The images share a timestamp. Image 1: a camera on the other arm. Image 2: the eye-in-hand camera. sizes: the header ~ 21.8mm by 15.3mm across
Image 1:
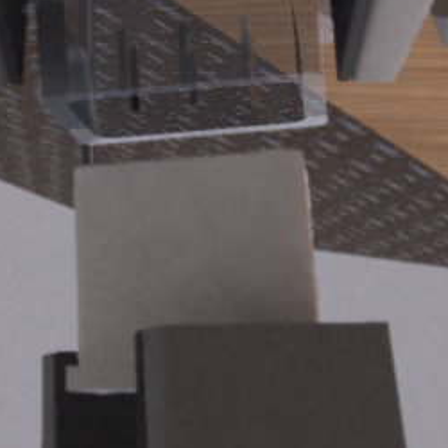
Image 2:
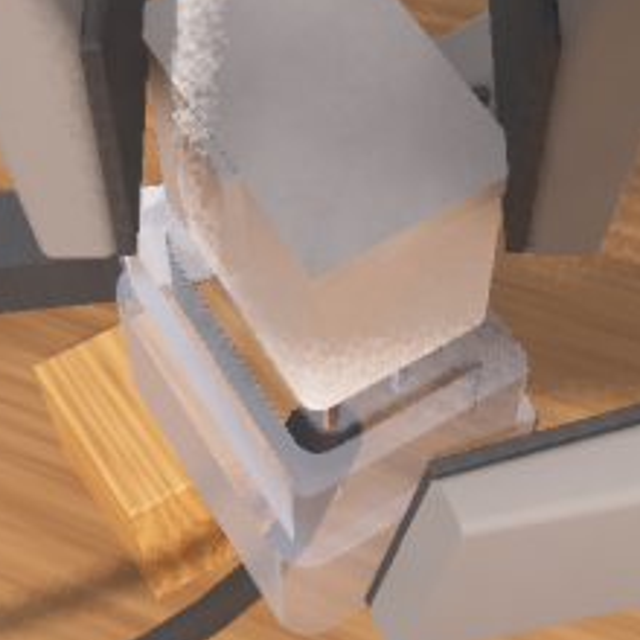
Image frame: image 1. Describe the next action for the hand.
It's lined up and straight, so push it straight in.

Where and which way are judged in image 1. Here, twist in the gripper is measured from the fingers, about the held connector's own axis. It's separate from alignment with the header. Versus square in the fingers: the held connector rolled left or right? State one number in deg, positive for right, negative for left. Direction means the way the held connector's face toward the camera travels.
-31
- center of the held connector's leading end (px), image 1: (195, 171)
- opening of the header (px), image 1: (190, 112)
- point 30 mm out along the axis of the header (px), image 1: (208, 433)
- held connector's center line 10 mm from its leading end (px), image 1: (200, 276)
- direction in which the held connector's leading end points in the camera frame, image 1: [-0.05, -0.96, 0.28]
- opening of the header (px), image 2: (322, 293)
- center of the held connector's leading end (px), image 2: (322, 253)
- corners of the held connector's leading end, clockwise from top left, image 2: (158, 190), (332, 103), (493, 318), (311, 420)
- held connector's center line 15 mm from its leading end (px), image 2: (321, 131)
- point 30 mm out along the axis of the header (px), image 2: (320, 42)
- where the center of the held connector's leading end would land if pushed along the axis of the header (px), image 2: (322, 294)
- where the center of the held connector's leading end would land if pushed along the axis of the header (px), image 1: (191, 112)
